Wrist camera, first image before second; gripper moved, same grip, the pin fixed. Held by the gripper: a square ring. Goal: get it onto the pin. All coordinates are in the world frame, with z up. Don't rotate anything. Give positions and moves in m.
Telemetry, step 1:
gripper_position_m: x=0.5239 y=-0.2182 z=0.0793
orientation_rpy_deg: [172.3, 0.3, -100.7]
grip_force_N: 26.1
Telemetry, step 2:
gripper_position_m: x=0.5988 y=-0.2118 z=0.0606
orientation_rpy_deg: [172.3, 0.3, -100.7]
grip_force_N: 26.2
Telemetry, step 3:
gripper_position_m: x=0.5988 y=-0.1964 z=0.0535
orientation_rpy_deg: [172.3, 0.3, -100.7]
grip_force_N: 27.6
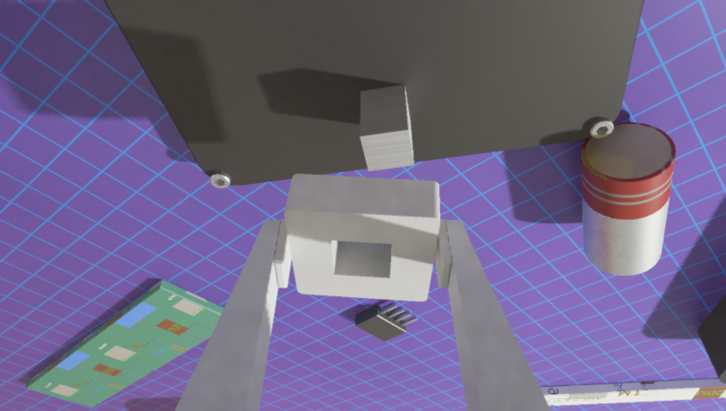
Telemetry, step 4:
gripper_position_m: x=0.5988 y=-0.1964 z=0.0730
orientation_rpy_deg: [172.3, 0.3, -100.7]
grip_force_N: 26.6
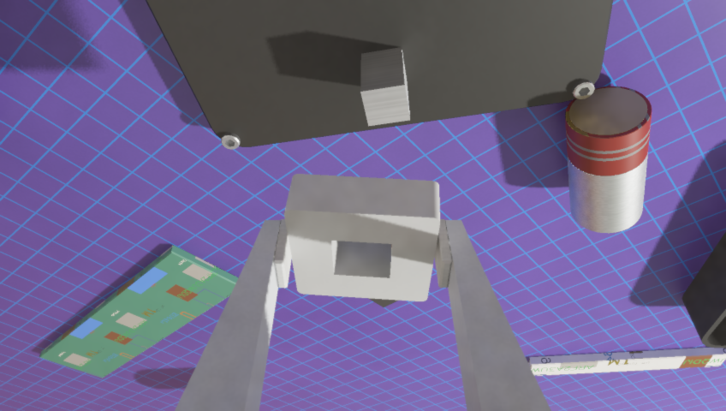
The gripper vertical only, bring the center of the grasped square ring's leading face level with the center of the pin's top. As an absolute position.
x=0.5988 y=-0.1964 z=0.0340
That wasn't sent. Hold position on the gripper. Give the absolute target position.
x=0.5988 y=-0.1964 z=0.0730
